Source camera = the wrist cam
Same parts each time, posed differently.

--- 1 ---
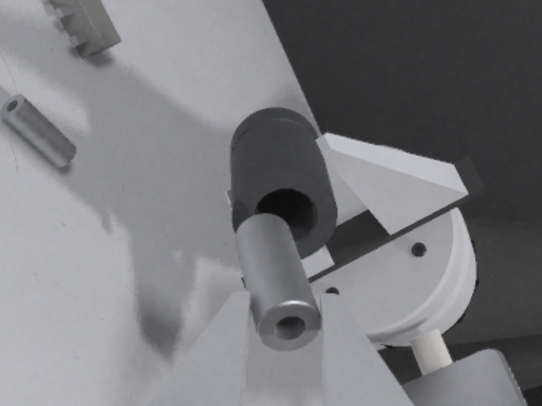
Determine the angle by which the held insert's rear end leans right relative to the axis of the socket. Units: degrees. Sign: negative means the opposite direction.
7
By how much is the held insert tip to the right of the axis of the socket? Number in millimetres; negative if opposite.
-5
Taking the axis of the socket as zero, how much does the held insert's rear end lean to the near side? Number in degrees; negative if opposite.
-2
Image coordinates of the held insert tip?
(262, 238)

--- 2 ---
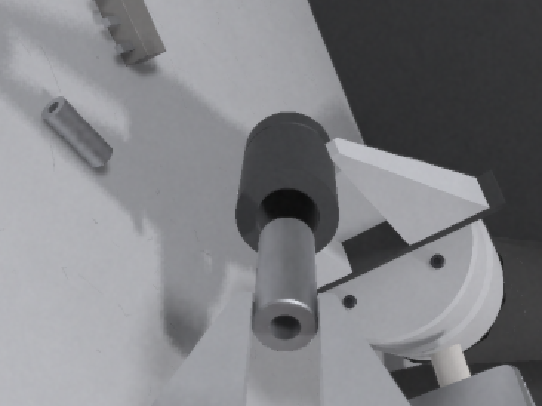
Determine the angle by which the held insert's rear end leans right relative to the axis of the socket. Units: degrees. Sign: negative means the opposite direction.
0
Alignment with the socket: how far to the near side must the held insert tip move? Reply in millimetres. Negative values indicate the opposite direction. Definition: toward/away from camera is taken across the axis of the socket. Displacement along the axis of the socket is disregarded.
0
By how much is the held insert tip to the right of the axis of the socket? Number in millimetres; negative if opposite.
0
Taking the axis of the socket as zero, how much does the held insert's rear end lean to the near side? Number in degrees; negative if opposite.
0
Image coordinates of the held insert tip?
(286, 242)

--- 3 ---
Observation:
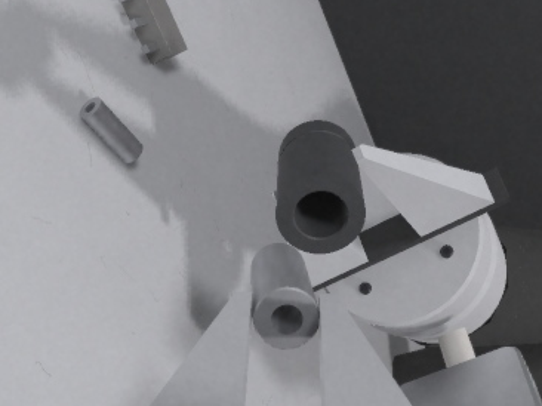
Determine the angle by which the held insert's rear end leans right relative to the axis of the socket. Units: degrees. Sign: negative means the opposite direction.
5
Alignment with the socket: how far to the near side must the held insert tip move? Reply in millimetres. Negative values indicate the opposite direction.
-5
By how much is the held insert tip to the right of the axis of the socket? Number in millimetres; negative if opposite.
-9
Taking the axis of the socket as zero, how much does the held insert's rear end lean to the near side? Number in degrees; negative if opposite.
17
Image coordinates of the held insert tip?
(278, 269)

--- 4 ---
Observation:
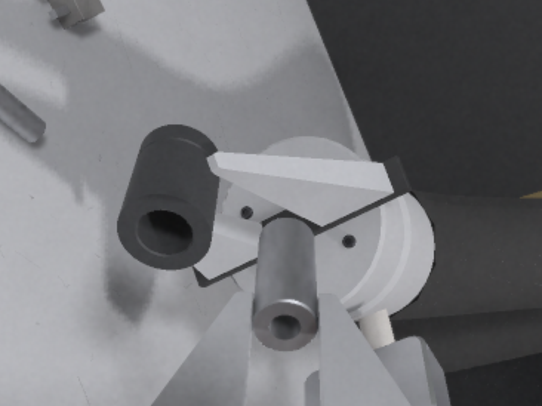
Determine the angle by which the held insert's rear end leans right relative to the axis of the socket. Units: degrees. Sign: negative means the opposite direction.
-2
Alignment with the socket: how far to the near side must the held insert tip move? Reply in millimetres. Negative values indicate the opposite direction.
-17
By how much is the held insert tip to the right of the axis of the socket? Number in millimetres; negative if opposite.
26
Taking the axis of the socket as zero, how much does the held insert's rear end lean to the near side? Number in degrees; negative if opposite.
6
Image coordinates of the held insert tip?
(286, 242)

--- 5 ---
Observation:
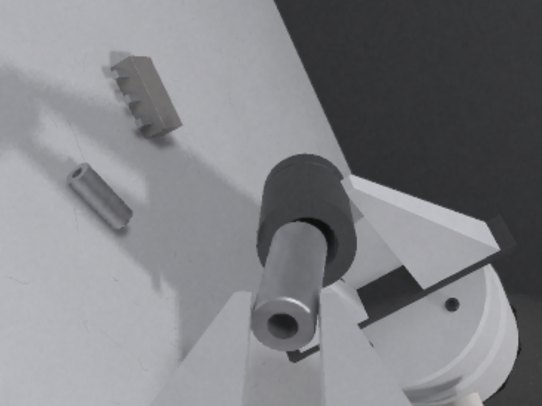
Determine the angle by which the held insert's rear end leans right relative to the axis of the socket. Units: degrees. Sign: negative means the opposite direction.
-6
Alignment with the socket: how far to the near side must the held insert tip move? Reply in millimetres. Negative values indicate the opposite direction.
-5
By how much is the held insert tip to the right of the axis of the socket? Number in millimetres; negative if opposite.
-2
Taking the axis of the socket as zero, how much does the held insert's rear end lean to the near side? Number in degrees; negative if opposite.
-4
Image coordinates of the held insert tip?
(299, 247)

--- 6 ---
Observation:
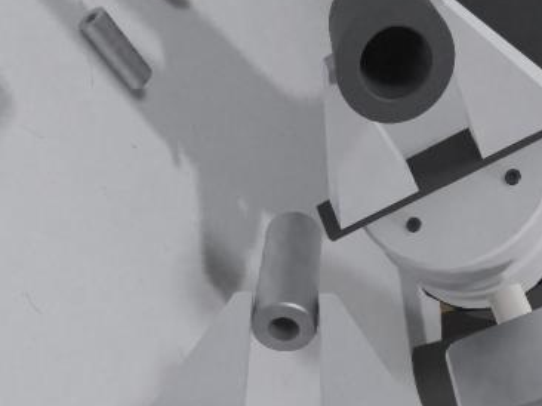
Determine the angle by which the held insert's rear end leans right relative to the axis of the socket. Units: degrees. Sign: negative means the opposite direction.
-4
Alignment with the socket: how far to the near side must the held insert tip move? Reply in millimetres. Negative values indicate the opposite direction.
25
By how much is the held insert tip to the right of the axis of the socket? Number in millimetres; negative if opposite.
-23
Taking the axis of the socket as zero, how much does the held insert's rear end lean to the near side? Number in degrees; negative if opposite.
-3
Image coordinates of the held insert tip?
(294, 235)

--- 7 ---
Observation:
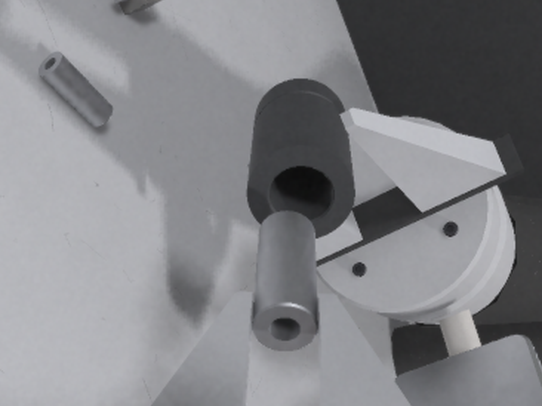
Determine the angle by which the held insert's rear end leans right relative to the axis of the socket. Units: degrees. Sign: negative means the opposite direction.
0
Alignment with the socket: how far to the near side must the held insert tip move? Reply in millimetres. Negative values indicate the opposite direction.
4
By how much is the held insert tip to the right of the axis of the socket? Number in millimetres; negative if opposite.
-3
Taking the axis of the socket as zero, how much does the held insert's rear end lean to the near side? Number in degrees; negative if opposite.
0
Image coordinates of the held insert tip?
(287, 234)

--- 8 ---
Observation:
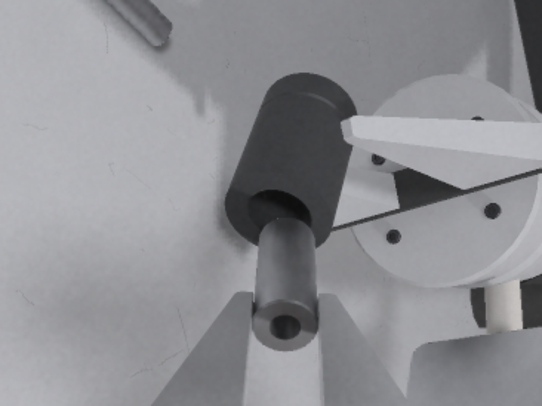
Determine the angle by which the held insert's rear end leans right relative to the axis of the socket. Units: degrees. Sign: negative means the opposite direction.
8
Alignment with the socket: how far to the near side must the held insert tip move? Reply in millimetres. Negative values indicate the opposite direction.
3
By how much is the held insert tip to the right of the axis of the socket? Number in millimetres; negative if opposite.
3
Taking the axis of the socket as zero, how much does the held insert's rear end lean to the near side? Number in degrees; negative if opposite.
19
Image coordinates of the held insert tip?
(286, 242)
